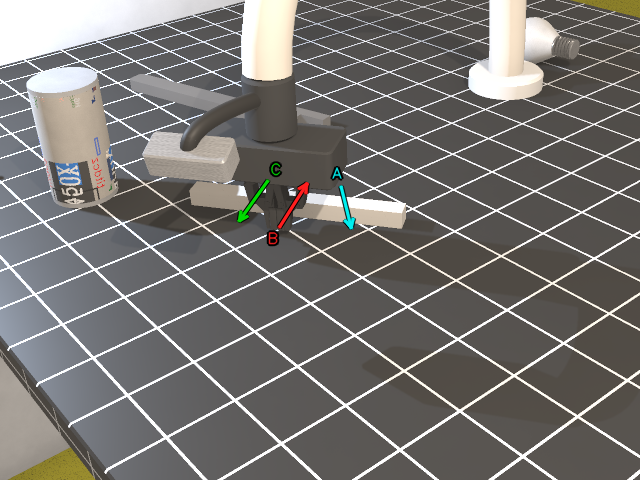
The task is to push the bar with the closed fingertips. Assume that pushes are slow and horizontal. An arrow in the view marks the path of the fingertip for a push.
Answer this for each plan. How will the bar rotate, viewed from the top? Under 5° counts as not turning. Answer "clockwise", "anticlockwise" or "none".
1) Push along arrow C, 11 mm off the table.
anticlockwise
